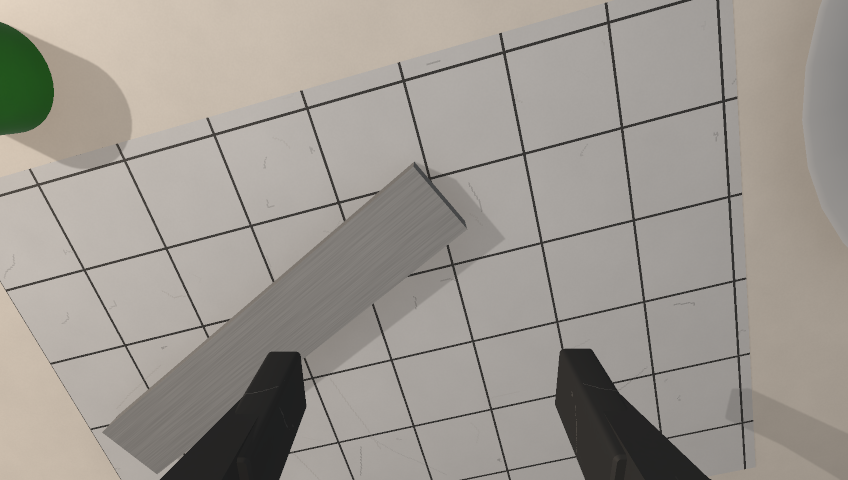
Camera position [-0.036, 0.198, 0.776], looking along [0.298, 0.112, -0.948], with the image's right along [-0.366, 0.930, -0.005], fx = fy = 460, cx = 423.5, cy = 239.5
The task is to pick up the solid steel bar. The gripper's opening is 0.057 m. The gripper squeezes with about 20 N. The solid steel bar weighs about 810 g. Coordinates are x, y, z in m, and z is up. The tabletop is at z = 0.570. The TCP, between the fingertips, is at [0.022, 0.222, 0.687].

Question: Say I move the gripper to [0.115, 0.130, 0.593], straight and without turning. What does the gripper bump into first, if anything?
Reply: Nothing

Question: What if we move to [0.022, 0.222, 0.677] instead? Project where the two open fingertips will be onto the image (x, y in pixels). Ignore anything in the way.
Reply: [314, 355] and [545, 352]

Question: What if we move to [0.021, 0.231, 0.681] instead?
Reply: [346, 369] and [584, 366]

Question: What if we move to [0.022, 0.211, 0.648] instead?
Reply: [302, 289] and [489, 287]

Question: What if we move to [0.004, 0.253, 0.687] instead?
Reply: [462, 358] and [720, 355]
